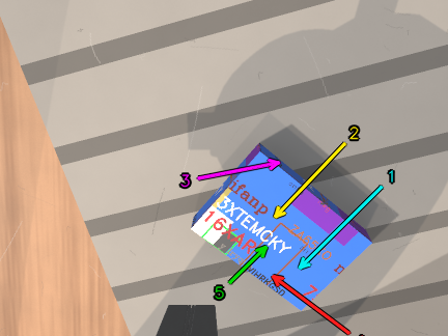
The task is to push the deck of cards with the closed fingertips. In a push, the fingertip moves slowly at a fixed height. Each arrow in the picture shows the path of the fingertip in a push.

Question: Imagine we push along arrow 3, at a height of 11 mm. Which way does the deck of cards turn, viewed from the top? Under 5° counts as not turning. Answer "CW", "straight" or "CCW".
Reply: CW

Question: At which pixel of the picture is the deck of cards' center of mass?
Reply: (280, 229)

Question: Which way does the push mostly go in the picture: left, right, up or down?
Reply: right

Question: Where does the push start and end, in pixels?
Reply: From (198, 178) to (278, 162)
